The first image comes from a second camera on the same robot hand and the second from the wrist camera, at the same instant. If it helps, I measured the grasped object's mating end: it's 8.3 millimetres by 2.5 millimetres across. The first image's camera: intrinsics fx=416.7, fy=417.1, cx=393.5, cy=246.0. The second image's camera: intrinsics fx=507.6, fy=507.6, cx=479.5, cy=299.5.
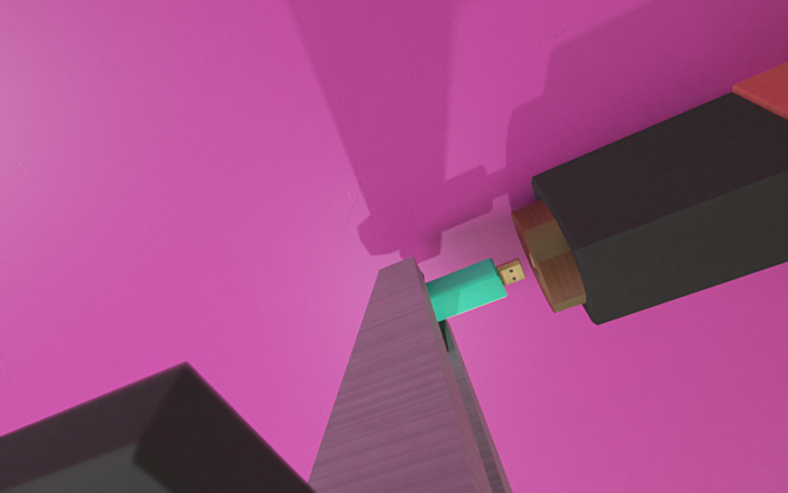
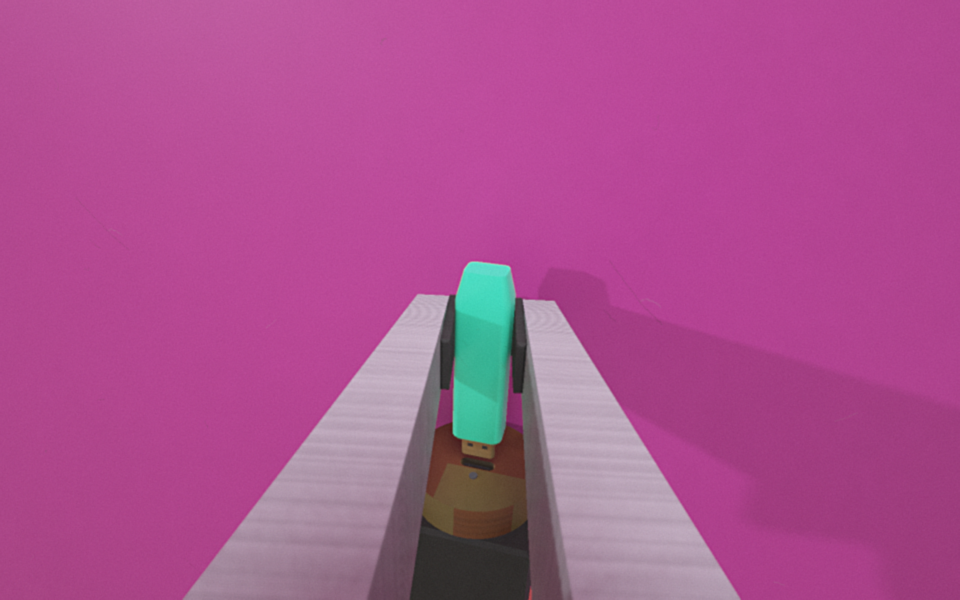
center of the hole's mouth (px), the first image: (533, 263)
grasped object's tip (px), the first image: (522, 267)
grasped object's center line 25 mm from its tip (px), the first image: (444, 297)
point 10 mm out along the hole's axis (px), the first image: (500, 276)
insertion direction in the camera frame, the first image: [0.90, -0.38, -0.21]
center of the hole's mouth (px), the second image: (477, 464)
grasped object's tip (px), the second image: (478, 453)
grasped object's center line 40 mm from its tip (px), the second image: (485, 307)
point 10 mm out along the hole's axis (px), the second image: (479, 432)
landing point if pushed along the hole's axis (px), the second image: (477, 463)
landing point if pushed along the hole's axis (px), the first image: (533, 263)
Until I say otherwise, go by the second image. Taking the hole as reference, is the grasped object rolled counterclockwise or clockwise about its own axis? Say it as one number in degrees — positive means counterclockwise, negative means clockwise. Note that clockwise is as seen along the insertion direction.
0
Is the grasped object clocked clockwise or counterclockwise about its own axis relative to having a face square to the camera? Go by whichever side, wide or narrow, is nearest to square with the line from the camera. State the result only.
clockwise
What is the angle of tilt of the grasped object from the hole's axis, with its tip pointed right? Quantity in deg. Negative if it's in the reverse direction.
0
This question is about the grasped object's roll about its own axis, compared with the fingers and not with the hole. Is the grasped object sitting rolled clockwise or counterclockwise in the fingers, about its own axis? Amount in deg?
clockwise, 12 degrees
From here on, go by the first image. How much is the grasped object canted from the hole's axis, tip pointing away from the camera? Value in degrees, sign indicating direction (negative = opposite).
0
